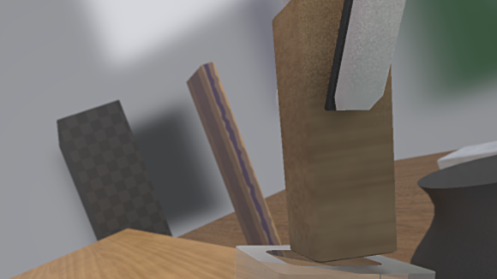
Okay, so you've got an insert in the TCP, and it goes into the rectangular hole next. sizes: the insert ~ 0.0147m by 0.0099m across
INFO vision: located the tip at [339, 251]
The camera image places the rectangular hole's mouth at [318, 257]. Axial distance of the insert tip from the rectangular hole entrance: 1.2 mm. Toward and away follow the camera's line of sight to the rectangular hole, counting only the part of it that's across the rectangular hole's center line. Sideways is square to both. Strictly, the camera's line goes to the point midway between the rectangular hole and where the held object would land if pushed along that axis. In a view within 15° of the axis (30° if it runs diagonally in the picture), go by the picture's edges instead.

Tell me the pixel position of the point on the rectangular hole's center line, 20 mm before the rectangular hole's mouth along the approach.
[324, 153]
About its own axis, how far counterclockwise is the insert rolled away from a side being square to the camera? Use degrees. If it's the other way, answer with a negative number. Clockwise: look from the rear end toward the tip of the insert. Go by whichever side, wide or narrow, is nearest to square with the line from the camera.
+35
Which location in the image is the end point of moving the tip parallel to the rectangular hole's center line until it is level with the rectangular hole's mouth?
[339, 257]
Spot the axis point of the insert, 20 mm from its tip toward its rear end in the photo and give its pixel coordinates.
[333, 147]
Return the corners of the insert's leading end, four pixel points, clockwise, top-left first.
[287, 249], [357, 239], [401, 252], [318, 264]
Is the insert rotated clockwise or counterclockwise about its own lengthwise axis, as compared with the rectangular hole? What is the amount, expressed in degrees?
0°
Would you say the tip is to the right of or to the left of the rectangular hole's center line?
Right
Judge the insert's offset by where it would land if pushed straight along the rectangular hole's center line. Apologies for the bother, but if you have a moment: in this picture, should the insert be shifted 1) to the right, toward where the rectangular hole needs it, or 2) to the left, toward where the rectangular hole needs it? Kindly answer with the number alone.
2
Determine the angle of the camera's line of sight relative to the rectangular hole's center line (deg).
77
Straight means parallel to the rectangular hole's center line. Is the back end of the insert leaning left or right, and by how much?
Left, 6°
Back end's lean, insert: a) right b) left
b
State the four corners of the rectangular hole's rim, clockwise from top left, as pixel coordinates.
[261, 250], [339, 249], [389, 265], [292, 266]
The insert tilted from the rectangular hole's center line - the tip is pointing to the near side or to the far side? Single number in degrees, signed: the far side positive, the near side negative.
+6
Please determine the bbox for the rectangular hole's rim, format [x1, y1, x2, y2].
[261, 249, 389, 266]
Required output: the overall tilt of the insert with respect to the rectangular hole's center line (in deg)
8
